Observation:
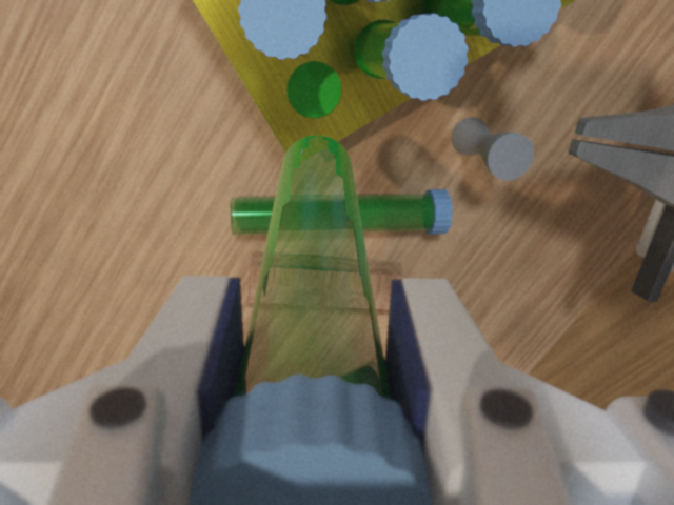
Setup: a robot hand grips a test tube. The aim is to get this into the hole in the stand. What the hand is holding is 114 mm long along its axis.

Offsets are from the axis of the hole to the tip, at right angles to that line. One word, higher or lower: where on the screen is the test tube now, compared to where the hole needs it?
lower

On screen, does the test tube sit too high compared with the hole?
No

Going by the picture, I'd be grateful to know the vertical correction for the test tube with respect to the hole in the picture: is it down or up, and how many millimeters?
Up, 13 mm

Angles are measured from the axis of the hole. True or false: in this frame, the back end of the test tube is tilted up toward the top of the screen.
False

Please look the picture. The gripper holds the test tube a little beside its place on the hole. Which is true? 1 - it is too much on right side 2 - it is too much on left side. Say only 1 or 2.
2

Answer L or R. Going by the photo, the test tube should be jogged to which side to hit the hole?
R

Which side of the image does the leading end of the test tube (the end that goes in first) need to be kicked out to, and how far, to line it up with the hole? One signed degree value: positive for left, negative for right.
7°
